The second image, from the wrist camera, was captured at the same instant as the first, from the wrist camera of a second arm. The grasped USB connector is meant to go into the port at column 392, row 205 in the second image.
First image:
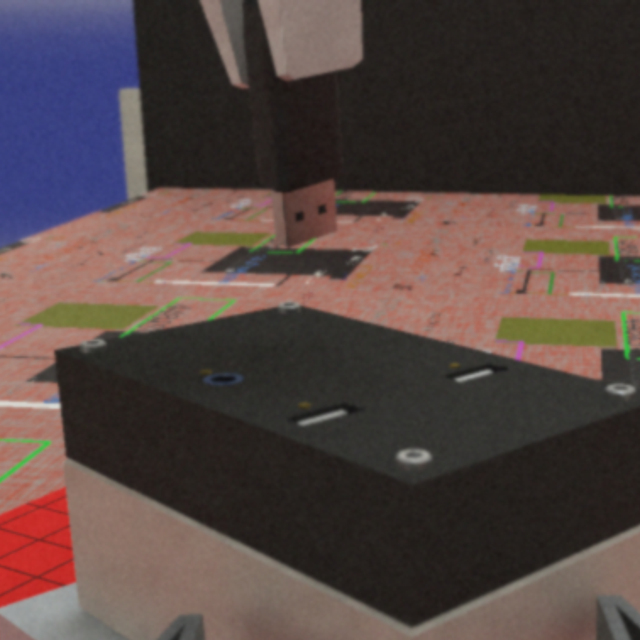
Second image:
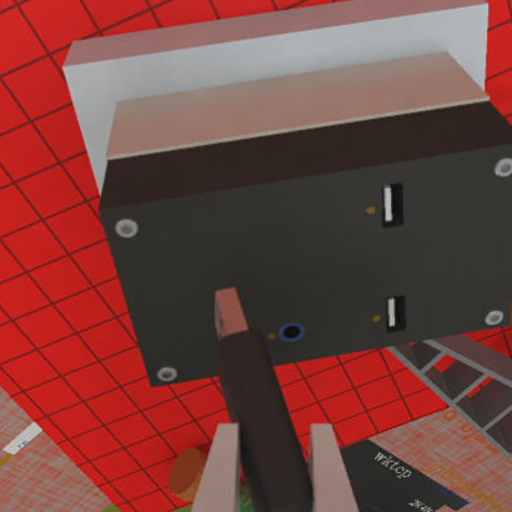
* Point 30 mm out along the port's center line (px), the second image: (432, 290)
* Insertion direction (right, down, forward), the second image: [-0.12, -0.48, 0.87]
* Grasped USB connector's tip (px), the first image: (306, 236)
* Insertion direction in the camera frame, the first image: [0.00, 0.93, 0.36]
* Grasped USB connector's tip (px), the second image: (224, 305)
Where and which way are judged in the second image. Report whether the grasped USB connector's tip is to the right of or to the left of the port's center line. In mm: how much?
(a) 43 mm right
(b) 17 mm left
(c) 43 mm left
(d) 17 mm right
c
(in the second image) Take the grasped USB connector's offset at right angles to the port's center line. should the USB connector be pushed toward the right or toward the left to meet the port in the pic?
toward the right
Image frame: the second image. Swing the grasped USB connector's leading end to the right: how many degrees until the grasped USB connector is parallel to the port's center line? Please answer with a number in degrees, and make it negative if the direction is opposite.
8
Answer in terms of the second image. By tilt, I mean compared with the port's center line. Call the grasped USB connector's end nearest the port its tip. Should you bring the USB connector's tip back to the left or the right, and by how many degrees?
The right, 8°
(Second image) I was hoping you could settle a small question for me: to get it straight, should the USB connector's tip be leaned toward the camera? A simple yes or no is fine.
No
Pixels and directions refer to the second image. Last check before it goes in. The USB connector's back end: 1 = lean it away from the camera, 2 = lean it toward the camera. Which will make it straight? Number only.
2
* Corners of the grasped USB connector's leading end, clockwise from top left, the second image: (214, 290), (235, 286), (234, 320), (215, 324)
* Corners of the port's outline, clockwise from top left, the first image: (441, 376), (489, 363), (510, 368), (462, 382)
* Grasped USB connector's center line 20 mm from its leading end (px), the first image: (298, 138)
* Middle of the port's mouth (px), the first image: (476, 372)
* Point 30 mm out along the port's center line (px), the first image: (480, 205)
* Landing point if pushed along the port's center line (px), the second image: (220, 247)
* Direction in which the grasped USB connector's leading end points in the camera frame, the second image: [-0.30, -0.62, 0.73]
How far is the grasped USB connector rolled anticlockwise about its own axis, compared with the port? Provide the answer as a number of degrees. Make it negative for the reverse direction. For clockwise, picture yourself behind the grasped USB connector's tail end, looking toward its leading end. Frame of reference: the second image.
-7
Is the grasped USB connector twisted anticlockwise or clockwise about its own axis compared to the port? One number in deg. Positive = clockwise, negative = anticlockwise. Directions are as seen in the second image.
7
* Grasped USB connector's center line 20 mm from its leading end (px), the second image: (249, 388)
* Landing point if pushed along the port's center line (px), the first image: (309, 335)
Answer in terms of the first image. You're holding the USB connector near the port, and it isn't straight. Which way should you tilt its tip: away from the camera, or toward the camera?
toward
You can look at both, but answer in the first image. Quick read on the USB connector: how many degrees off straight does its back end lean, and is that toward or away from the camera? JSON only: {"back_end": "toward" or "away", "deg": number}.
{"back_end": "toward", "deg": 15}
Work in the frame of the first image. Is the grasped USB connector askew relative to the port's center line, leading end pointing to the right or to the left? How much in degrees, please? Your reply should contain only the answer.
Right, 2°
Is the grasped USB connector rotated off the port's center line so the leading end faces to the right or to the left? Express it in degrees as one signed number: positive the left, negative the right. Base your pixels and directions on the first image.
-2
